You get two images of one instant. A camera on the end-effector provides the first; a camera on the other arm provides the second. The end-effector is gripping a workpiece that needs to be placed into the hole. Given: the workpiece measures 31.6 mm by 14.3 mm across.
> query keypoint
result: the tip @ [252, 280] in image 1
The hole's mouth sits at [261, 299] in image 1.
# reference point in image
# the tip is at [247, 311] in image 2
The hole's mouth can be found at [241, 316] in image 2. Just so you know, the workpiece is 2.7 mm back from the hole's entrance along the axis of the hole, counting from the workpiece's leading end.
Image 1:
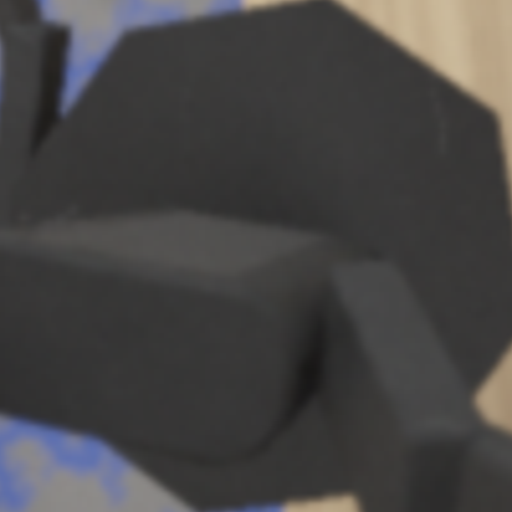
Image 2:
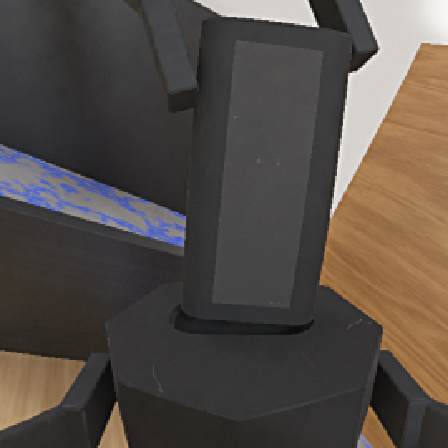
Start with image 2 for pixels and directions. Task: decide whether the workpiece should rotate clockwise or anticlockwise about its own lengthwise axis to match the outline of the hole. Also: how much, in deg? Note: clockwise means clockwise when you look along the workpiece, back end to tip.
4° clockwise
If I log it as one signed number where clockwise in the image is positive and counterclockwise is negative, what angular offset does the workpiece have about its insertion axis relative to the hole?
-4°
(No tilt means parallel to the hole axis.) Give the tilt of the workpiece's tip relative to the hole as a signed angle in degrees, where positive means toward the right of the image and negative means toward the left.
-5°
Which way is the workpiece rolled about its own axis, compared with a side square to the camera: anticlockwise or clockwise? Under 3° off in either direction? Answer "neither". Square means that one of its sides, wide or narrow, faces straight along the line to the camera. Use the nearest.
anticlockwise
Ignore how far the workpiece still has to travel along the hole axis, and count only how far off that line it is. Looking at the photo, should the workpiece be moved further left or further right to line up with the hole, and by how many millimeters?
Further left, 1 mm
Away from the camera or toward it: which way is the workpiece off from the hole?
toward
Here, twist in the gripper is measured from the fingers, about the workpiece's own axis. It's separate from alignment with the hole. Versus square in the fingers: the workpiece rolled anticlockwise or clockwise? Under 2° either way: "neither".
clockwise
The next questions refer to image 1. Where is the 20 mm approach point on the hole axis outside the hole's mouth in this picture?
[246, 319]
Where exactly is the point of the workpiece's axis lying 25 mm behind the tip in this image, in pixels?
[208, 300]
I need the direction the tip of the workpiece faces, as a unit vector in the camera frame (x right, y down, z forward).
[0.30, 0.12, 0.95]
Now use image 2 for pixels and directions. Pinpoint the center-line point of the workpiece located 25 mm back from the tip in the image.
[258, 209]
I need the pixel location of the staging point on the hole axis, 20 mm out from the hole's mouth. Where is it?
[241, 238]
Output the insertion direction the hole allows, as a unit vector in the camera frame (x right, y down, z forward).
[0.00, 0.94, 0.35]
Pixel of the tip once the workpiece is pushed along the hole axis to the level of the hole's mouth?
[246, 321]
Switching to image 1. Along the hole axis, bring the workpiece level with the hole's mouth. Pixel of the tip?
[254, 277]
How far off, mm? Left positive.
1 mm
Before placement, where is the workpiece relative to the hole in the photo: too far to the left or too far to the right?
It's too far to the left.
